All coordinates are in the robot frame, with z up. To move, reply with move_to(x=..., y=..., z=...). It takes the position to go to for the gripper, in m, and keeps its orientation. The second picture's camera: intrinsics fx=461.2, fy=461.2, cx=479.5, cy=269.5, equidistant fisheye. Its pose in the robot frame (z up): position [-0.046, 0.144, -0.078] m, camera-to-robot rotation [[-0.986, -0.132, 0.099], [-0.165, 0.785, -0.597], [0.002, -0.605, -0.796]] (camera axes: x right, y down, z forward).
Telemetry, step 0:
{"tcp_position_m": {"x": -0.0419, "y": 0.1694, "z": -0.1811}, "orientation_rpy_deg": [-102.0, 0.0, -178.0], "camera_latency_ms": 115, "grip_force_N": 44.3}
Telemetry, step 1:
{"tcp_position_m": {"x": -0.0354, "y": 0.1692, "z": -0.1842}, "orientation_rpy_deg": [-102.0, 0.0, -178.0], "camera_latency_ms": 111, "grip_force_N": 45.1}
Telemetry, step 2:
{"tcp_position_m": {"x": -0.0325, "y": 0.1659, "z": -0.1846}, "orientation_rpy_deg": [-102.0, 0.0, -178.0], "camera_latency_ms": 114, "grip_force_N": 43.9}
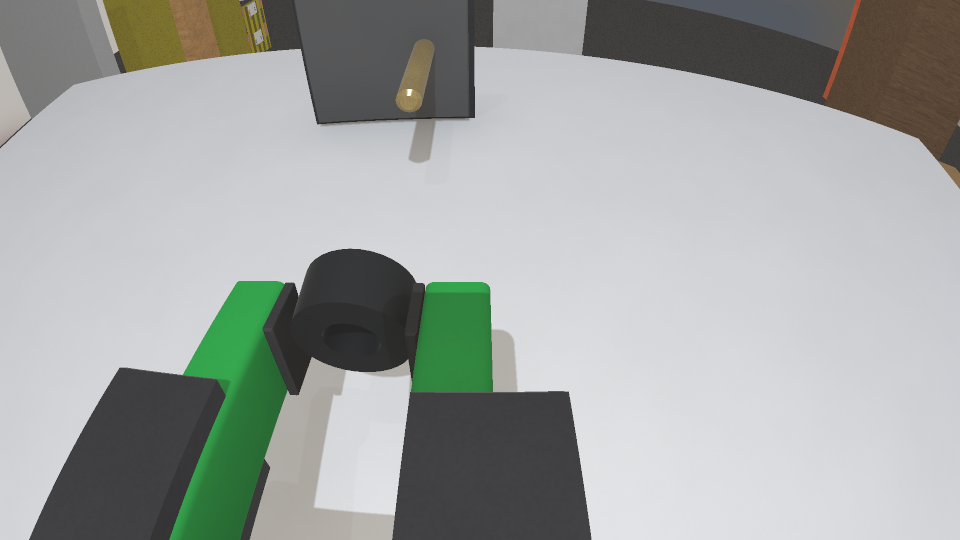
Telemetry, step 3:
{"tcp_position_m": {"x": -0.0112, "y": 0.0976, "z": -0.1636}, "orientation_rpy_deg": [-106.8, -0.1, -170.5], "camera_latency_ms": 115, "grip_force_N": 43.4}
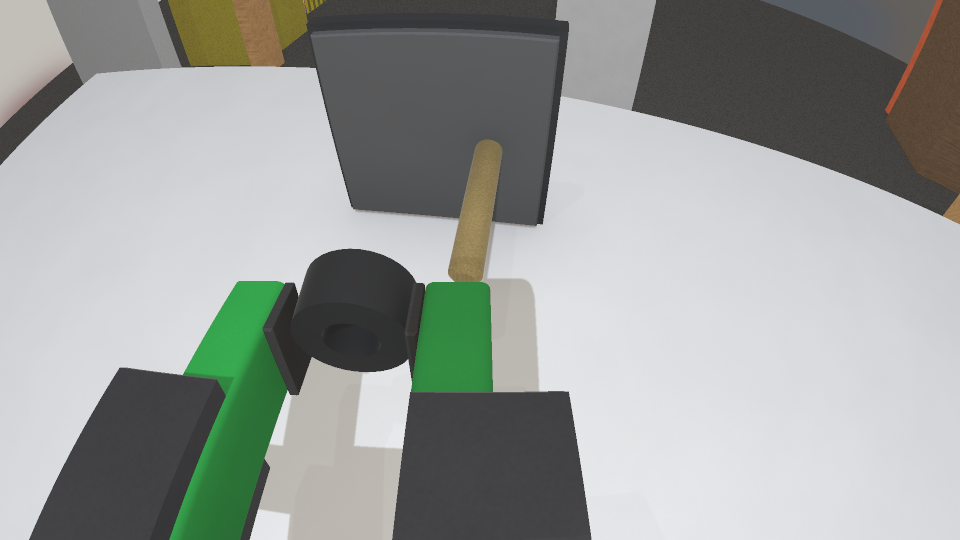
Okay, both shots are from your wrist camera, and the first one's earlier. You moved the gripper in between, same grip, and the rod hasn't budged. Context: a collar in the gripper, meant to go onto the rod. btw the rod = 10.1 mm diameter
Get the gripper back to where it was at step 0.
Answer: move_to(x=-0.0419, y=0.1694, z=-0.1811)
